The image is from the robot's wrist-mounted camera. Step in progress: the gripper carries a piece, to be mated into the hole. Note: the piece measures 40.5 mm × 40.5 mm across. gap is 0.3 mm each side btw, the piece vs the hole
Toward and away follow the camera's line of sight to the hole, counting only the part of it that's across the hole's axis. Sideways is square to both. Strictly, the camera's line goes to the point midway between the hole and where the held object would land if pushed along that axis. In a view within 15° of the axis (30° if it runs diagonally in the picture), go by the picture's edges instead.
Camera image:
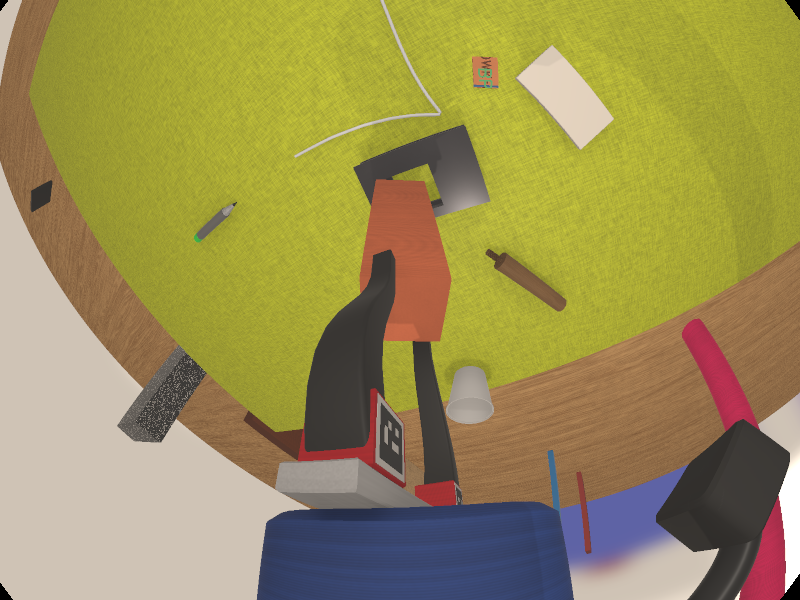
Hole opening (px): (414, 191)
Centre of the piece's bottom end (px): (399, 202)
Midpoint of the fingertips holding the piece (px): (404, 297)
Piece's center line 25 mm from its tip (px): (399, 213)
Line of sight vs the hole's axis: 16°
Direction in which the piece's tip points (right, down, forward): [-0.01, -0.63, 0.77]
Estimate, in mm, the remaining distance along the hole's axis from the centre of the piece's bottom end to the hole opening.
Can't tell exactly at this size: about 13 to 42 mm. A closer look would settle it.
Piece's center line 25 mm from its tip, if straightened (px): (394, 211)
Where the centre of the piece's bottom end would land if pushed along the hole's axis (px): (402, 196)
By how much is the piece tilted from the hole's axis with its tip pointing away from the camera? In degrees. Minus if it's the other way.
0
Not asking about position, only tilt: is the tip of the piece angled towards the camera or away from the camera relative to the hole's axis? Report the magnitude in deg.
0°
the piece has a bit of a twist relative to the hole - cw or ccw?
cw
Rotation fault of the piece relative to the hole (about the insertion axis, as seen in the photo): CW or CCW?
CW
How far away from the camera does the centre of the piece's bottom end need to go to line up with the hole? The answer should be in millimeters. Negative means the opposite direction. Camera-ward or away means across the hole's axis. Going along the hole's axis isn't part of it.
-9.5
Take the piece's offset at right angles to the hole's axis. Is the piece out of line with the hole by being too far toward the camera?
No
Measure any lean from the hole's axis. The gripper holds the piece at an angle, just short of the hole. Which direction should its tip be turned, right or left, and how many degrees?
Right, 11 degrees
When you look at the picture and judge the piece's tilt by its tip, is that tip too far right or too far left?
The tip is too far left.
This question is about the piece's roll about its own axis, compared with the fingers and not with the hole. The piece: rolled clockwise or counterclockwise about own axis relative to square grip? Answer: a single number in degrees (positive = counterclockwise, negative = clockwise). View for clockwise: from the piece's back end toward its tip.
-23
